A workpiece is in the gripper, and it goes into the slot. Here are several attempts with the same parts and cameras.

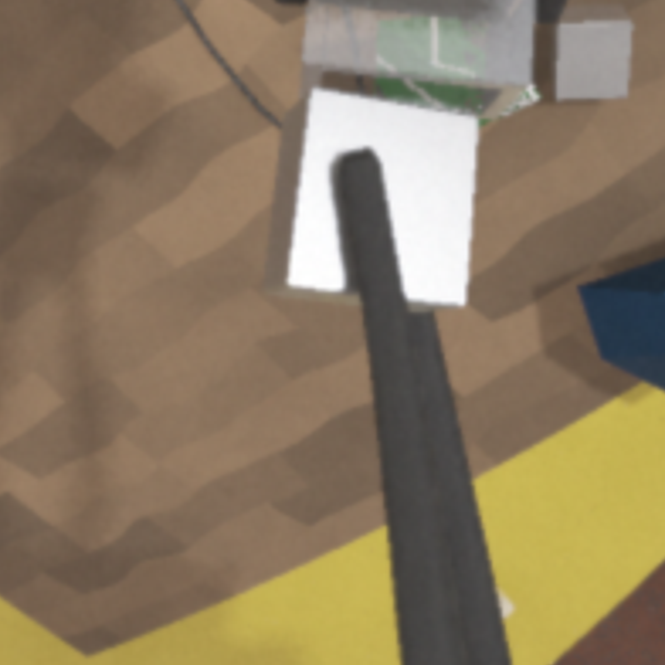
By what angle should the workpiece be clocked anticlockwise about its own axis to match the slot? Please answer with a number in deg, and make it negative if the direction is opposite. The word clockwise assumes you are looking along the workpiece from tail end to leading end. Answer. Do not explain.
13

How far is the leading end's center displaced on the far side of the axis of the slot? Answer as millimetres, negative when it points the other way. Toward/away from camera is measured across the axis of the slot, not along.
-0.3

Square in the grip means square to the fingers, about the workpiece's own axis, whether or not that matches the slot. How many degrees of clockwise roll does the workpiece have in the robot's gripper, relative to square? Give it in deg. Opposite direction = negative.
29

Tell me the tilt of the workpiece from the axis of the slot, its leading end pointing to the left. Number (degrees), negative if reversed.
0

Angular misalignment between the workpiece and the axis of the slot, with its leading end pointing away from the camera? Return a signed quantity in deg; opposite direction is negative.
3
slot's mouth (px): (407, 94)

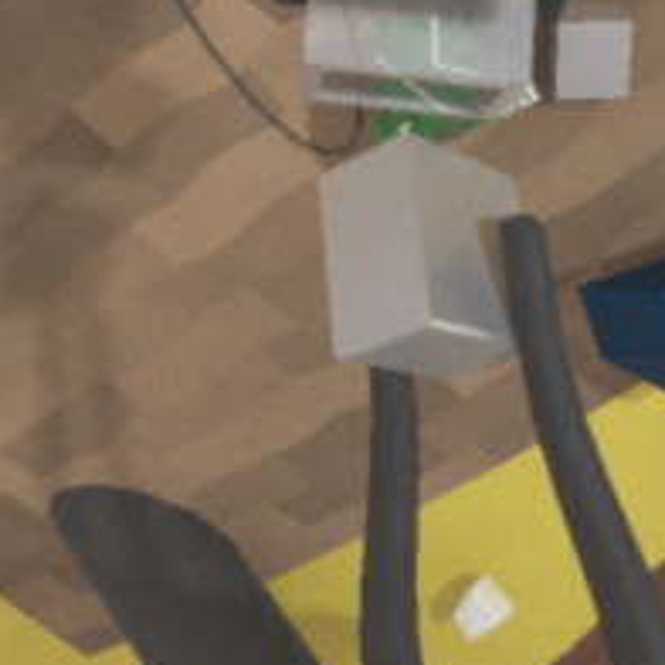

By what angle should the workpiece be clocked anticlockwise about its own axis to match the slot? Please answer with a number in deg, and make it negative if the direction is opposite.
42

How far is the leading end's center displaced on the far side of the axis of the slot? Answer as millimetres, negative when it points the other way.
0.3

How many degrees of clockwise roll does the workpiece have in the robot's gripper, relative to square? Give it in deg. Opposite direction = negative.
-1

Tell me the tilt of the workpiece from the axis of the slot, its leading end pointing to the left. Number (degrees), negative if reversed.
11

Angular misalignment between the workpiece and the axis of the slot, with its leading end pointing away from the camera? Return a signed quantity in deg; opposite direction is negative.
18
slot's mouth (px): (407, 94)

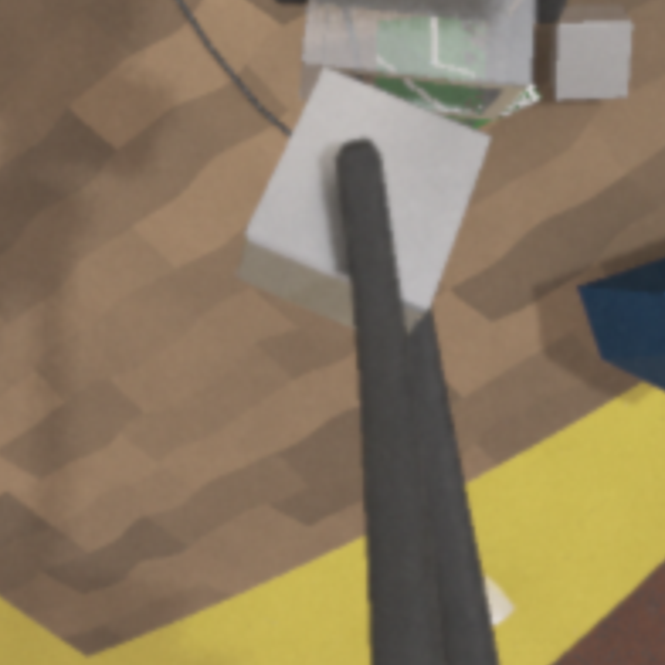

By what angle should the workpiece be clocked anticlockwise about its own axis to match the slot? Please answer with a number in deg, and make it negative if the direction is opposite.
2

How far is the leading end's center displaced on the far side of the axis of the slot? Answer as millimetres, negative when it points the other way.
-4.0

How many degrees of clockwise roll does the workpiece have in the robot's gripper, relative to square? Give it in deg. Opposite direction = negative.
20

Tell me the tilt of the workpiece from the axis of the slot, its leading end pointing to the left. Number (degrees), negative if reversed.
-15

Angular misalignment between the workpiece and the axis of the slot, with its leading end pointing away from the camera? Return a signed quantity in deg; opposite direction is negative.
19
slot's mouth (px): (407, 94)

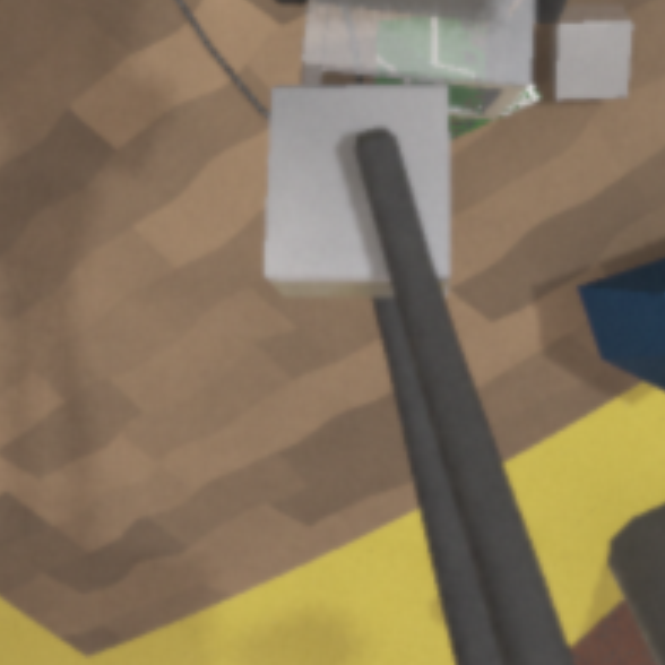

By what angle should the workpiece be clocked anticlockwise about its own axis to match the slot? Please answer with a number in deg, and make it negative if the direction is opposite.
-8

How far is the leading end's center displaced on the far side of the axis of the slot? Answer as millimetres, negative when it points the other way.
-0.7

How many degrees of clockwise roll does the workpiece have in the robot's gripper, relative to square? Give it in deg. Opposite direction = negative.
-8

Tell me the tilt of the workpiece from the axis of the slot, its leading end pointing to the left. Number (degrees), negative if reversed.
5

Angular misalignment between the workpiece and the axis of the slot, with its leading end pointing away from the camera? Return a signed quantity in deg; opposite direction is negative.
6
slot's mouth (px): (407, 94)

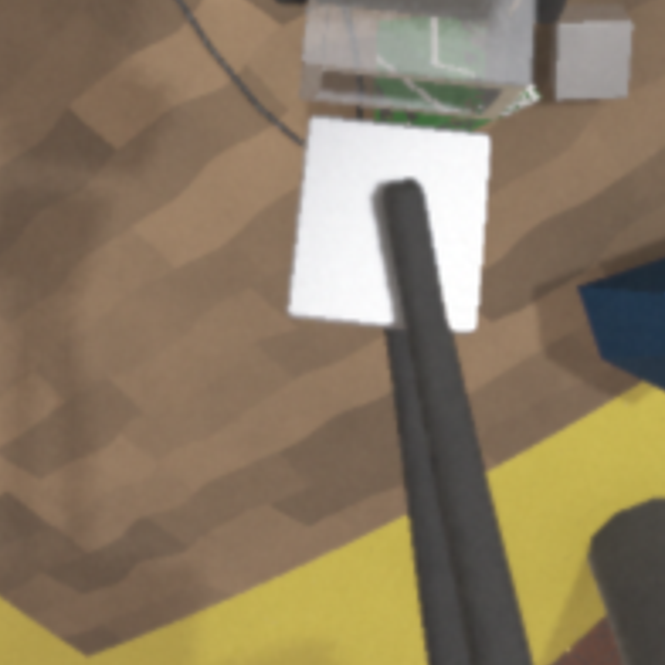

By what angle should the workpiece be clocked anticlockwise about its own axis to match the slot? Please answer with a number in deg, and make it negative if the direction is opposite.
2

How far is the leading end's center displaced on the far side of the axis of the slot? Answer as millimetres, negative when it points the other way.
-2.0

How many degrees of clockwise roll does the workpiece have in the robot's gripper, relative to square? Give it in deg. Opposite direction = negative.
0

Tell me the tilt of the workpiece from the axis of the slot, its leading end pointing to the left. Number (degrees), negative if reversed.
0

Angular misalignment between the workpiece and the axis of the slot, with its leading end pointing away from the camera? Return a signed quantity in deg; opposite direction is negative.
0
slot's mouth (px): (407, 94)

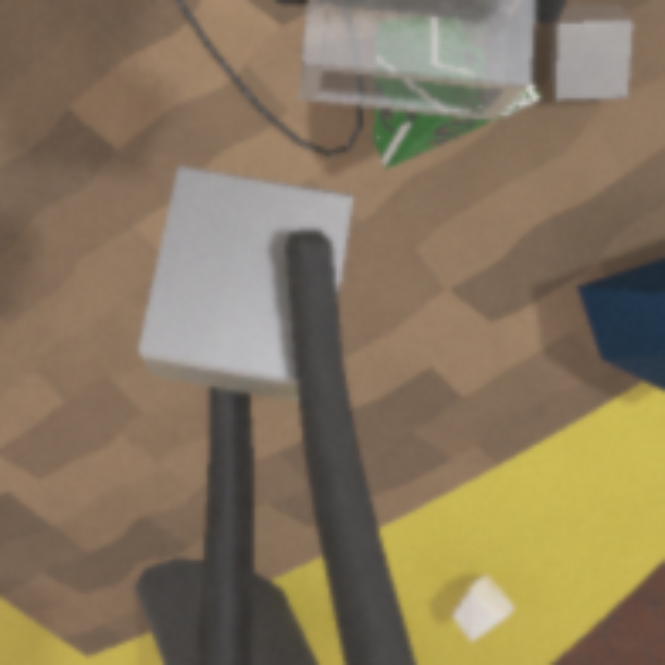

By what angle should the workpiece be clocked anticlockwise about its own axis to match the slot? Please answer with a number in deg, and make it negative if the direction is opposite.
0

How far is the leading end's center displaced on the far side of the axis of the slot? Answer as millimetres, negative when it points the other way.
2.1

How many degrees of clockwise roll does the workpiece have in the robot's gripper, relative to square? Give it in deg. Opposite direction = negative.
-26

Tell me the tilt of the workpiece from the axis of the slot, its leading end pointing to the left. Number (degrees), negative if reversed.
-3

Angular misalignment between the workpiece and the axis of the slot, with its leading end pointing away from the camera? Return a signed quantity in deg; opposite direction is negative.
12
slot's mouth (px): (407, 94)

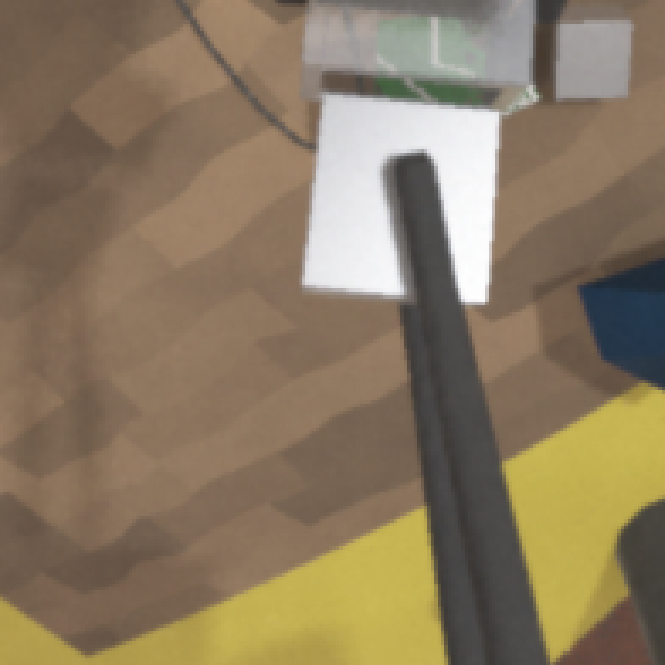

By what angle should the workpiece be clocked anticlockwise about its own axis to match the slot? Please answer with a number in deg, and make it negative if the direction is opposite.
0

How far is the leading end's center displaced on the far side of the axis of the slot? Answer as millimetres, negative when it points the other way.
0.0

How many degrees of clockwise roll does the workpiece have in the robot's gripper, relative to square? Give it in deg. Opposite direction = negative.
0

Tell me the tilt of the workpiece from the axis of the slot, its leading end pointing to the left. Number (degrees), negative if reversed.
0

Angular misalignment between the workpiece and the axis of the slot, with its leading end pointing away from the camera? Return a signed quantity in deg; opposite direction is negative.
0
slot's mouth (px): (407, 94)

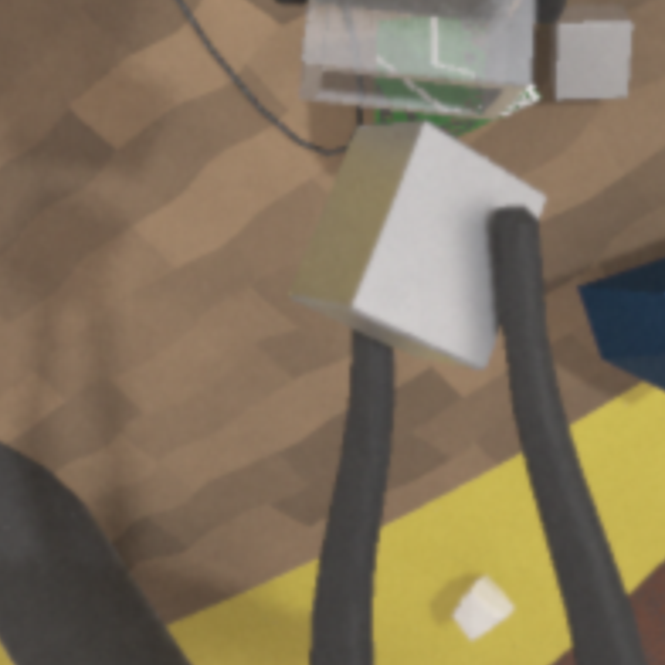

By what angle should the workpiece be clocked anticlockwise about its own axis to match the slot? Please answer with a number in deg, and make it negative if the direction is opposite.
31

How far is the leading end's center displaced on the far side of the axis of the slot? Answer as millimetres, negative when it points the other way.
0.9

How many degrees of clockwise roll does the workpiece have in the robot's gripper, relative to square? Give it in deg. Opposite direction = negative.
-19

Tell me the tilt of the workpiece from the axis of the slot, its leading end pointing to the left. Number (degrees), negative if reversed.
-15

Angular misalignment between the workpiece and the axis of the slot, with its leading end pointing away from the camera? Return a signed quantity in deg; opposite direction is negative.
7
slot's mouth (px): (407, 94)
